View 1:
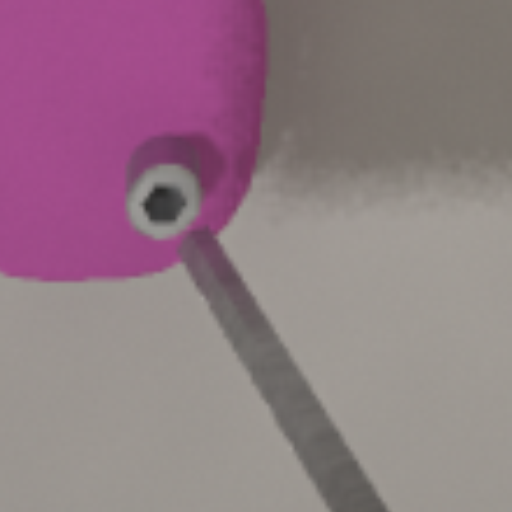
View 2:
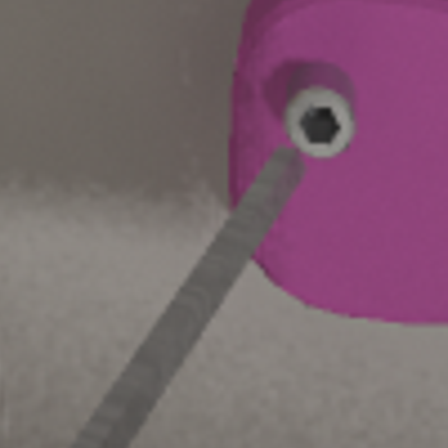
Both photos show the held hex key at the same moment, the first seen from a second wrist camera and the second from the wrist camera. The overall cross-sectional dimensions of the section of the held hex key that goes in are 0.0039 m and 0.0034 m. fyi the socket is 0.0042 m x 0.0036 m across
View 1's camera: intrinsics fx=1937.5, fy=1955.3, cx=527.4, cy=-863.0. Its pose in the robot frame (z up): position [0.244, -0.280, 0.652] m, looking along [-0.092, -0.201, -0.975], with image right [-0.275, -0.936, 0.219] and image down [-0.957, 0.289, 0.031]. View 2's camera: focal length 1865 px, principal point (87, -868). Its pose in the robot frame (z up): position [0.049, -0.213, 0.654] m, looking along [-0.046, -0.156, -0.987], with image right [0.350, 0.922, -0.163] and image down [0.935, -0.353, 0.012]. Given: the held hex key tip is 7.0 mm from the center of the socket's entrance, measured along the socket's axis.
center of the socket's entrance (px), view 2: (319, 125)
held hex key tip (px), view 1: (196, 244)
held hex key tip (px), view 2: (289, 163)
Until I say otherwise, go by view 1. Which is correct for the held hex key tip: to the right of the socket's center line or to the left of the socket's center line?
right
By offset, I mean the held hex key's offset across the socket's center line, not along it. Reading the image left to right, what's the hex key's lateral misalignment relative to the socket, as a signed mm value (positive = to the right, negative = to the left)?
+3 mm
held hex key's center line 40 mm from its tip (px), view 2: (112, 427)
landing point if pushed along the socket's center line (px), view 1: (192, 201)
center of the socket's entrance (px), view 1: (164, 203)
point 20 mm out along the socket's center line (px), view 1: (173, 338)
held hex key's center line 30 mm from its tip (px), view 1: (325, 457)
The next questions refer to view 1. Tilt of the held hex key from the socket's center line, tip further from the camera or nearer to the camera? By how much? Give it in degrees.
nearer, 2.6 deg
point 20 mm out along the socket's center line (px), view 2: (310, 246)
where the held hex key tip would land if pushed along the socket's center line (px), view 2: (293, 124)
